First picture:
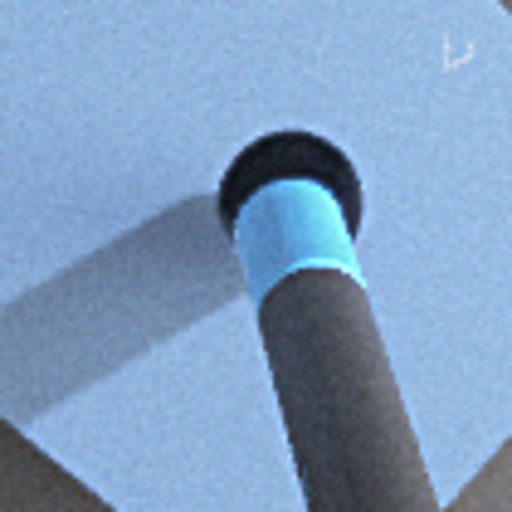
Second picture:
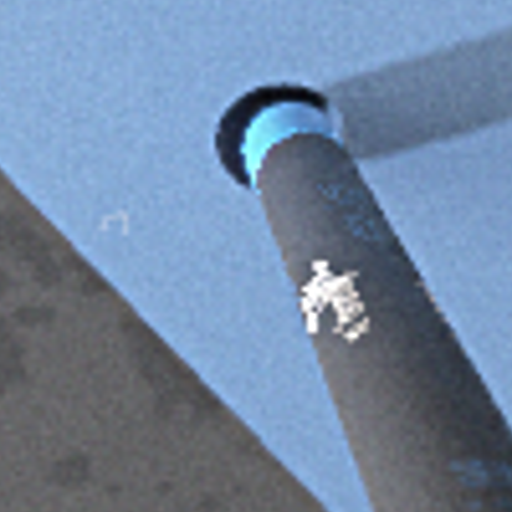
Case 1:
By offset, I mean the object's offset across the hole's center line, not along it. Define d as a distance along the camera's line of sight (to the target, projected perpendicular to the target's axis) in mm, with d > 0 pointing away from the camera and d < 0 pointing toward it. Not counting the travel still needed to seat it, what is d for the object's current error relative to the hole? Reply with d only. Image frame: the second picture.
-0.8

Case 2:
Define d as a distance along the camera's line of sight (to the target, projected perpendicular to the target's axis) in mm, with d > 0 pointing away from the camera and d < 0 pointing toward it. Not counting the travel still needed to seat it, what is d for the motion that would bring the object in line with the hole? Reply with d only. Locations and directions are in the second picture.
0.8

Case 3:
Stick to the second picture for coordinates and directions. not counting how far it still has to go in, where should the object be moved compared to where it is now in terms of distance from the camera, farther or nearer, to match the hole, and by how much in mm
farther, 0.8 mm

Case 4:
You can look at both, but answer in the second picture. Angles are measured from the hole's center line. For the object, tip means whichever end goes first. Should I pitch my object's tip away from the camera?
No.

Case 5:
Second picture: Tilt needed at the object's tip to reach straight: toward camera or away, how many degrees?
Toward, 20°

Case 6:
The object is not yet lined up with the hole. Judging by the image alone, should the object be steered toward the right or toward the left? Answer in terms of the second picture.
Toward the left

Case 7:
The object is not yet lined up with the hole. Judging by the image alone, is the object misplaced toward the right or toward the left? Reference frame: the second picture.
Toward the right
